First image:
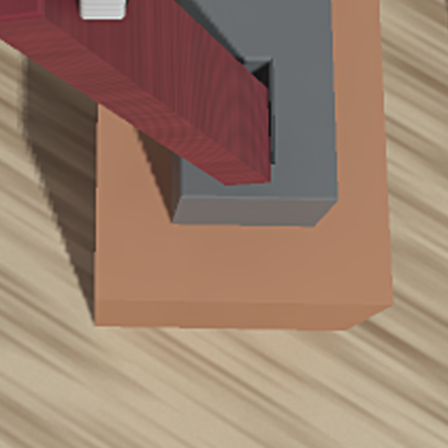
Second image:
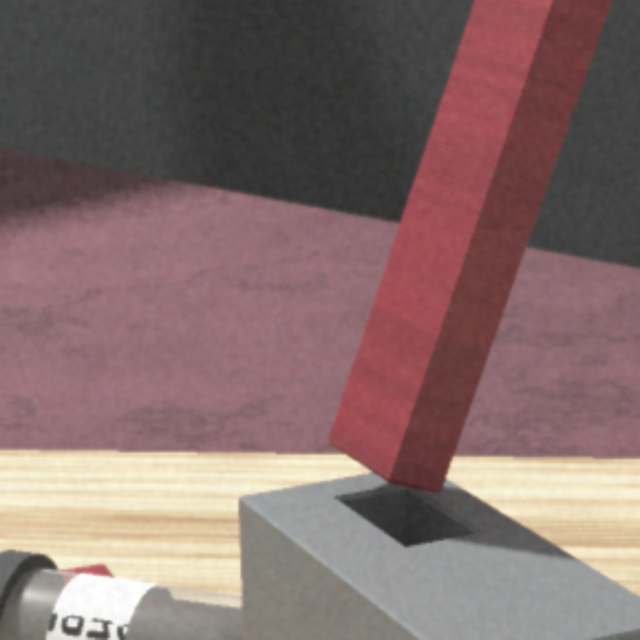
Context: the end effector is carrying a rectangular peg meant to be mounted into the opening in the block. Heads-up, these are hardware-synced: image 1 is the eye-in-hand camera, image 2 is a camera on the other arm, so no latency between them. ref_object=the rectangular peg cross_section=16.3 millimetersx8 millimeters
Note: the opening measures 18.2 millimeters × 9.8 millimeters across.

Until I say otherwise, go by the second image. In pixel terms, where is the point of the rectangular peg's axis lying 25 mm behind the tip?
(444, 285)
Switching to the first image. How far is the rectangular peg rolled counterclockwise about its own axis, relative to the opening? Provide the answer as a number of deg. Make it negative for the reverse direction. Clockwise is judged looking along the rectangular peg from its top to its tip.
1
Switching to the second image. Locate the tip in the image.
(381, 468)
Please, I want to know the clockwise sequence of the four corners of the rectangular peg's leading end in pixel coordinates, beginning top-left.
(332, 446), (375, 455), (434, 492), (389, 482)
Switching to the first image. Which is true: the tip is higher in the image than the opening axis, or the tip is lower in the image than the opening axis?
lower
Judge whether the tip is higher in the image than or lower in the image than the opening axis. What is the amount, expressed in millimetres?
6 mm lower
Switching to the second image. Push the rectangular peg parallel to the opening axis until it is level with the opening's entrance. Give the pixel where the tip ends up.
(382, 498)
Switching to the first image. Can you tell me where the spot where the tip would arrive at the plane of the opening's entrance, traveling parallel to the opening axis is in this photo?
(245, 142)
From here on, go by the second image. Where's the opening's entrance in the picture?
(406, 513)
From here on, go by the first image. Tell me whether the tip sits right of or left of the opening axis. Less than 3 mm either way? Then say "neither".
neither
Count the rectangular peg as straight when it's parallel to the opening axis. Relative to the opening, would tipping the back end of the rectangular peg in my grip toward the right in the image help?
Yes
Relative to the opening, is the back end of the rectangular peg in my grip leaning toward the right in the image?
No
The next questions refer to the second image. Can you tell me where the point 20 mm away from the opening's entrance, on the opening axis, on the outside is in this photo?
(405, 363)
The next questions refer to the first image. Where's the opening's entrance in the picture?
(243, 109)
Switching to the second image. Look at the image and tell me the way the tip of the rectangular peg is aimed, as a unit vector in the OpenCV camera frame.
[-0.29, 0.94, 0.16]
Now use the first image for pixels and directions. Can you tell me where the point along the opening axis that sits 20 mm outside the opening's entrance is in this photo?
(255, 79)
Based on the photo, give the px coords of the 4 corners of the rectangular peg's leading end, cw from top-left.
(227, 96), (265, 93), (268, 179), (229, 182)
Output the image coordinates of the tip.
(247, 137)
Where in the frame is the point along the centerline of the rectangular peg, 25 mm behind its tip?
(204, 103)
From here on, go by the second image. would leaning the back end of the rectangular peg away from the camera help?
no
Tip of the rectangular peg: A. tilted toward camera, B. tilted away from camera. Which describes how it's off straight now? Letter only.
A
